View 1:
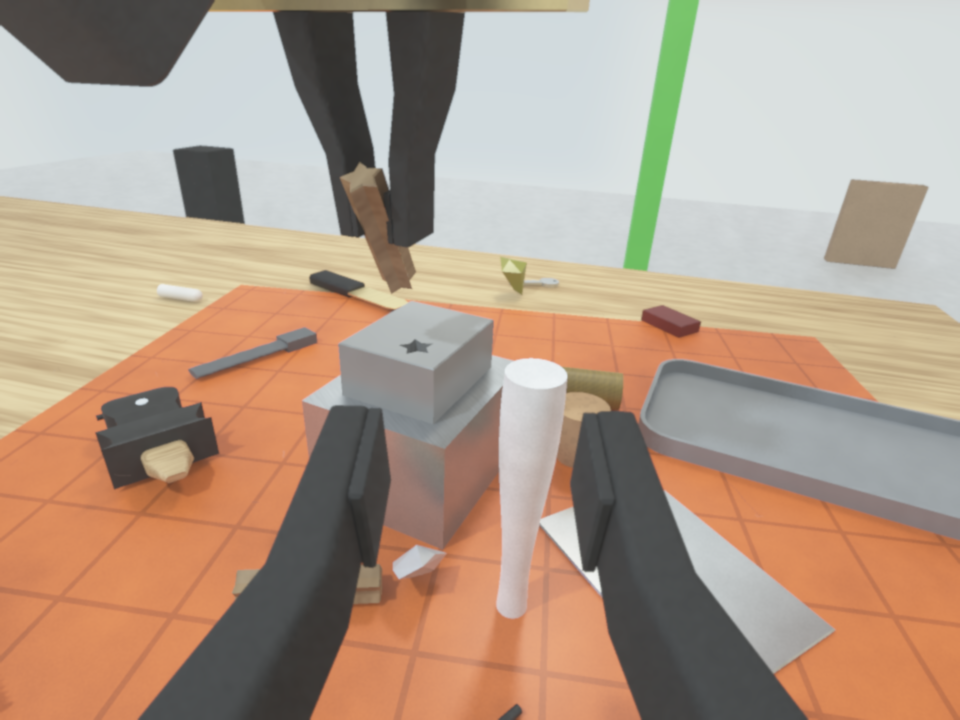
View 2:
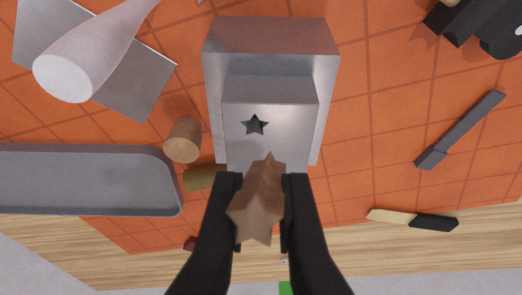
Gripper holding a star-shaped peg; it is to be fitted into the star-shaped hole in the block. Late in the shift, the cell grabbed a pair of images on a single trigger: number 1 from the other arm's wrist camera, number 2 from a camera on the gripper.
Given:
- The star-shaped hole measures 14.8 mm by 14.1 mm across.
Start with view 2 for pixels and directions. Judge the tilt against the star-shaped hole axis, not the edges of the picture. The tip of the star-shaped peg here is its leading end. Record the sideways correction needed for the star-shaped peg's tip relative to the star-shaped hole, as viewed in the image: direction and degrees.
Left, 5°
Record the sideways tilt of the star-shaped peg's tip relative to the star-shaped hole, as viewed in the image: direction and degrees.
Right, 5°
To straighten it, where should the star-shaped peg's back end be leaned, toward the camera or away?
It should be leaned away from the camera.
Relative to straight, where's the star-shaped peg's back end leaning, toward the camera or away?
It's leaning toward the camera.
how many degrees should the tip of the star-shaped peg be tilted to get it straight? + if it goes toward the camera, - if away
+33°
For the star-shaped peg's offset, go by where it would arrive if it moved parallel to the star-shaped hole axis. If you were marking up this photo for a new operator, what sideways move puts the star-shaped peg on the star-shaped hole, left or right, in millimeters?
Left, 7.2 mm
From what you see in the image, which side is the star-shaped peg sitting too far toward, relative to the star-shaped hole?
The right
